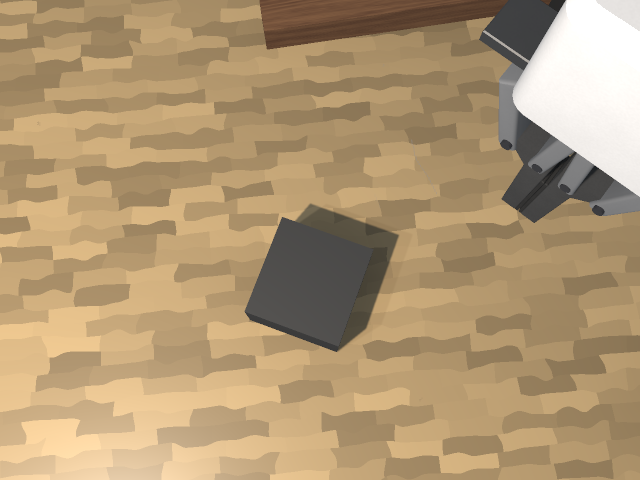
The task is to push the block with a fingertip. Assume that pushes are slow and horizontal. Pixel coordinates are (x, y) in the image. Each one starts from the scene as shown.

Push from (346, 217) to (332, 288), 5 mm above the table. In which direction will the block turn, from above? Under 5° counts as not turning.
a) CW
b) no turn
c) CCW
a

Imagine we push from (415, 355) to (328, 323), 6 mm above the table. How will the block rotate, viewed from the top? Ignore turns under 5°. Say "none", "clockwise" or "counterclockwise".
clockwise

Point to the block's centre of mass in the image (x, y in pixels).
(310, 285)
